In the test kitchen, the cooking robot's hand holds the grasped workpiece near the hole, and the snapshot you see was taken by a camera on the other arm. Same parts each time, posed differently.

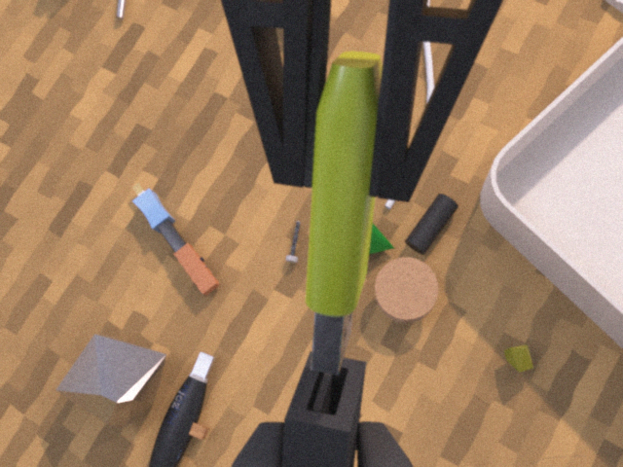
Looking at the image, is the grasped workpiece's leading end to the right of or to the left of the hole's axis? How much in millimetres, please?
0.0 mm

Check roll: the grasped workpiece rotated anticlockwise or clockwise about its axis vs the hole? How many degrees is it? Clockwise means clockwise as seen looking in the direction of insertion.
0.0 deg

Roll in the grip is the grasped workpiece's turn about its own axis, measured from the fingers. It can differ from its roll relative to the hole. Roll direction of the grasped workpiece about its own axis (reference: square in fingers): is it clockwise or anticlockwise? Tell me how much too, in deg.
0.0 deg
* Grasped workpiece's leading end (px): (331, 351)

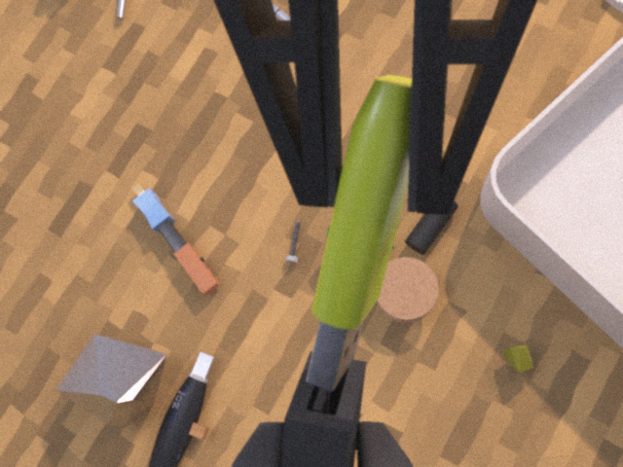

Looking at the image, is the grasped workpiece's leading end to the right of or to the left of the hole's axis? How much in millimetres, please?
Right, 0.2 mm

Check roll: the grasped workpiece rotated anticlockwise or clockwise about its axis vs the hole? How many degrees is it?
Clockwise, 8.7 deg

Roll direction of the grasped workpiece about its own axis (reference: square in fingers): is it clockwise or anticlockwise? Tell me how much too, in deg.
Clockwise, 7.5 deg
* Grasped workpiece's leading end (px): (331, 369)

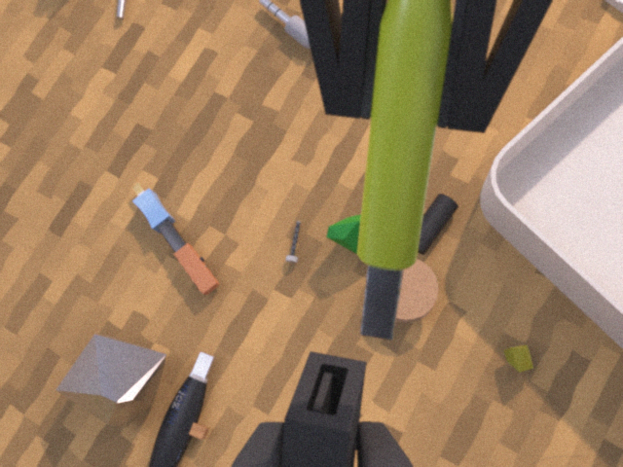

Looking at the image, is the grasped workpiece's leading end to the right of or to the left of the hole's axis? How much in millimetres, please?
Right, 7.0 mm

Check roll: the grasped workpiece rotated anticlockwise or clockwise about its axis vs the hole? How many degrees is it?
Anticlockwise, 0.3 deg

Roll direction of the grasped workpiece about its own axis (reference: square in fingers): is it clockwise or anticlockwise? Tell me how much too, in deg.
0.0 deg
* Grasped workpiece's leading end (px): (380, 315)

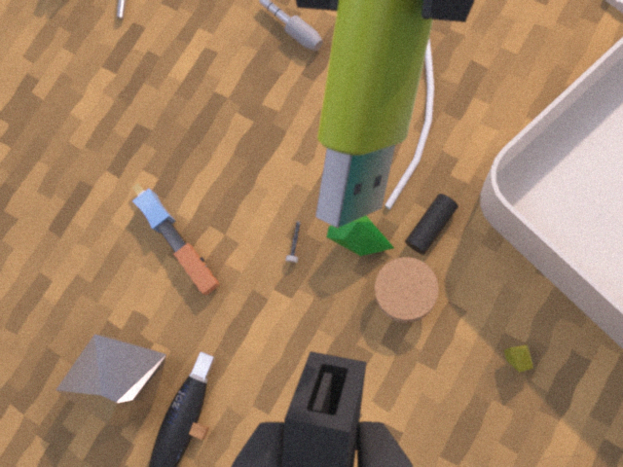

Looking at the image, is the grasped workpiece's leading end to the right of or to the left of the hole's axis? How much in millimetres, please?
Right, 0.9 mm

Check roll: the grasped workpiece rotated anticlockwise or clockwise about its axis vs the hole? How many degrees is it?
Clockwise, 26.6 deg
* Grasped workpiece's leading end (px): (349, 213)

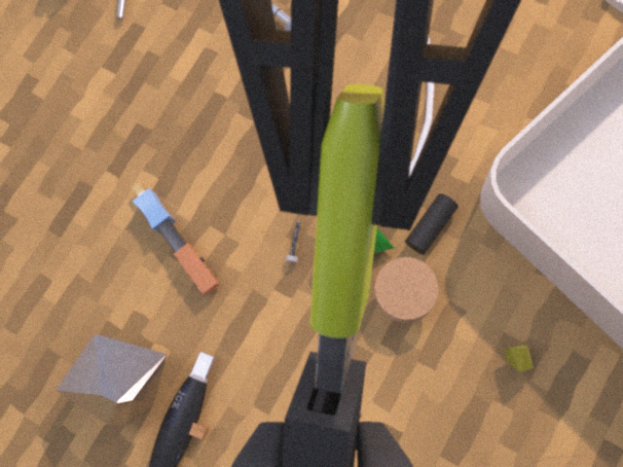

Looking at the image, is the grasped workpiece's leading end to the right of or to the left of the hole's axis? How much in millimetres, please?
Right, 0.8 mm

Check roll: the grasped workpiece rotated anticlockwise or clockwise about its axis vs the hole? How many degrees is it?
0.0 deg

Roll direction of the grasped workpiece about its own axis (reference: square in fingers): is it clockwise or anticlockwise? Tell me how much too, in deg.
0.0 deg
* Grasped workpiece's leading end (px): (334, 369)

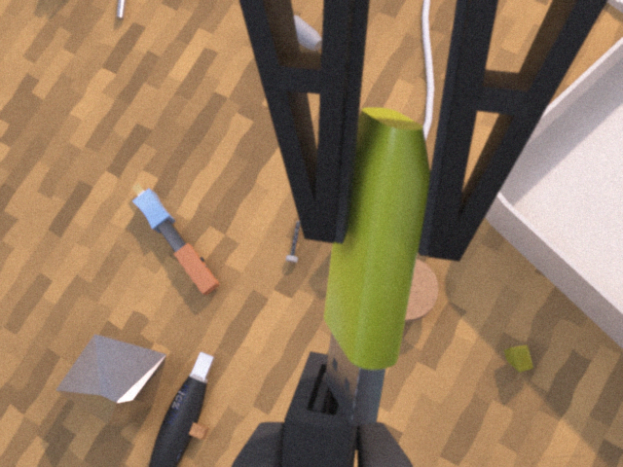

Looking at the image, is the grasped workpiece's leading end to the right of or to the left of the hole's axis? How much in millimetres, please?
Right, 3.7 mm

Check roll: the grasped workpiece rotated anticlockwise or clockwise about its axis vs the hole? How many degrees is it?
Anticlockwise, 31.6 deg

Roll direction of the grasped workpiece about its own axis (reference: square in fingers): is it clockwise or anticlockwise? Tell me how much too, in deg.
Anticlockwise, 30.5 deg
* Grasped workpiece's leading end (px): (349, 400)

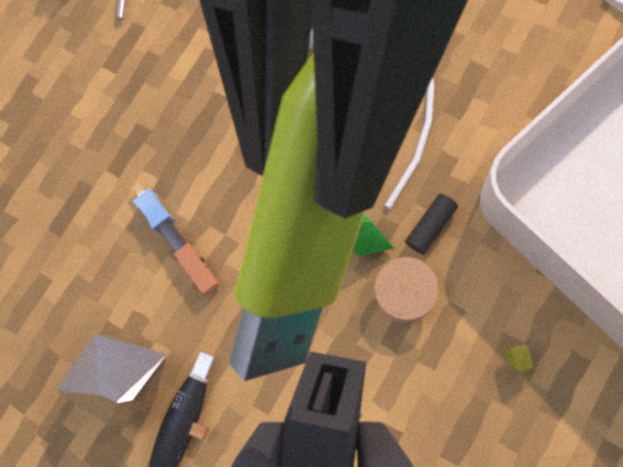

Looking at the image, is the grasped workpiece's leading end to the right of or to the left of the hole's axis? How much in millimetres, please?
Left, 10.0 mm

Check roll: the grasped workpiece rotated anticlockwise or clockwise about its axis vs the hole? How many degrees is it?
Clockwise, 37.6 deg

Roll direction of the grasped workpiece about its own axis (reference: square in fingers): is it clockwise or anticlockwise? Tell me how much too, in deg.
Clockwise, 2.9 deg
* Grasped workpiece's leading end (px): (267, 364)

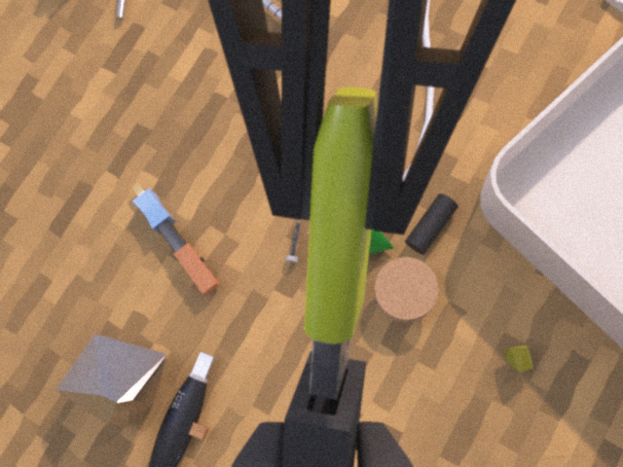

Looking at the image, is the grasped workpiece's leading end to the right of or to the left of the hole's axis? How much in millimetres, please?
Right, 0.1 mm

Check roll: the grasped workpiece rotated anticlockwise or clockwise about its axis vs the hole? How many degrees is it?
0.0 deg

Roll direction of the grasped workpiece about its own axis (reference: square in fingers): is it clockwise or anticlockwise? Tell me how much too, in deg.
0.0 deg
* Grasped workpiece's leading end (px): (330, 374)
